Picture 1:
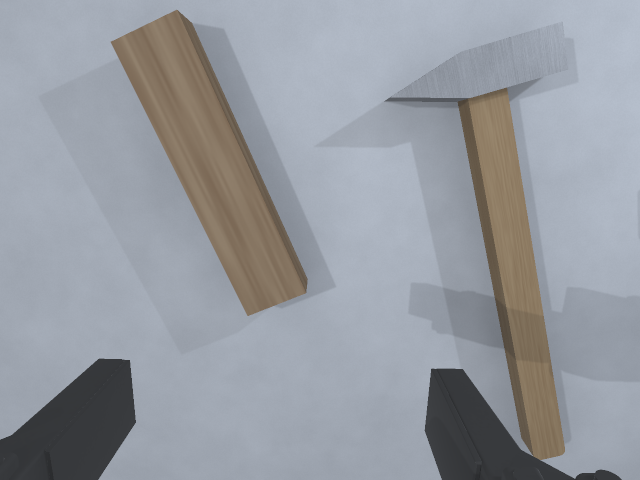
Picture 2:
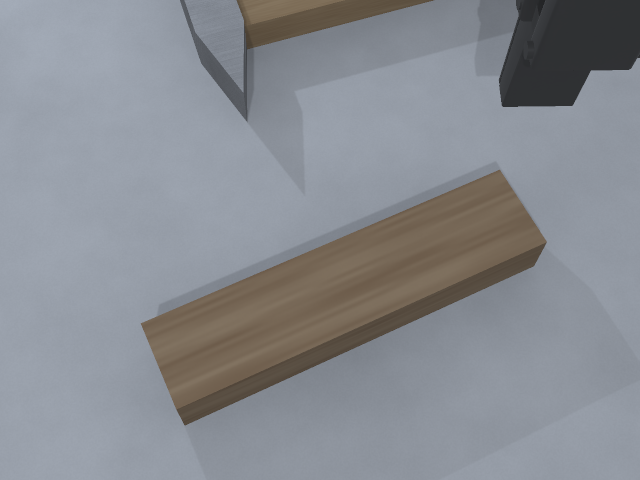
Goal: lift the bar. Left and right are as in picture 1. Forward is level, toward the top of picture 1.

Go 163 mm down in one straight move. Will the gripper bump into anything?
Yes.
